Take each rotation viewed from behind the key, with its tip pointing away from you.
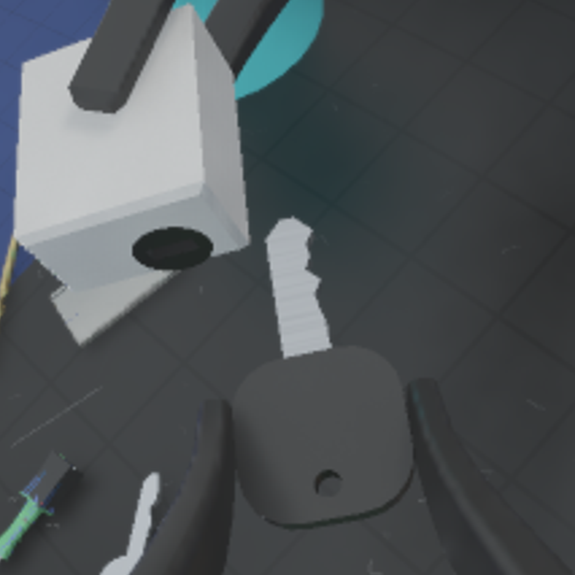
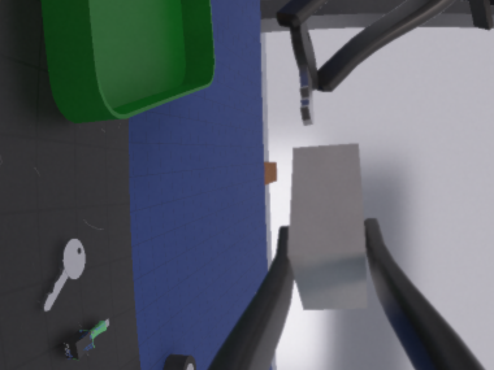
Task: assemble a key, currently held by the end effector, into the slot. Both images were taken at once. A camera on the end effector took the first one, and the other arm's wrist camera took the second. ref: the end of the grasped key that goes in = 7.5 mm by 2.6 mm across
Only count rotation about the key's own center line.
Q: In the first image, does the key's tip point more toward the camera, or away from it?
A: away
